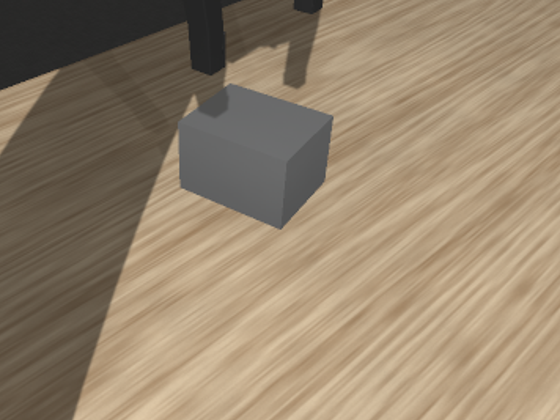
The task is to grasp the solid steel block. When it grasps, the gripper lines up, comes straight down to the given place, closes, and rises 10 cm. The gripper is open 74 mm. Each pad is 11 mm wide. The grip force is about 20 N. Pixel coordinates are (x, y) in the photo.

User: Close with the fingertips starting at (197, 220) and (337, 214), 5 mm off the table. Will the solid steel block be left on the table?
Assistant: Yes
